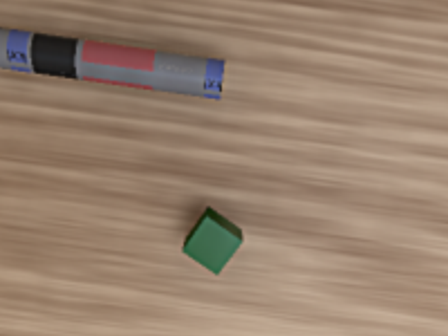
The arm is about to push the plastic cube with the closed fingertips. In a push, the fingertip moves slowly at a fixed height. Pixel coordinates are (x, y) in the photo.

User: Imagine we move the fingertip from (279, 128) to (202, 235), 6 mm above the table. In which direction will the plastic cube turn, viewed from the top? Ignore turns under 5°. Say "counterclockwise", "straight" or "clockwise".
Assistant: counterclockwise
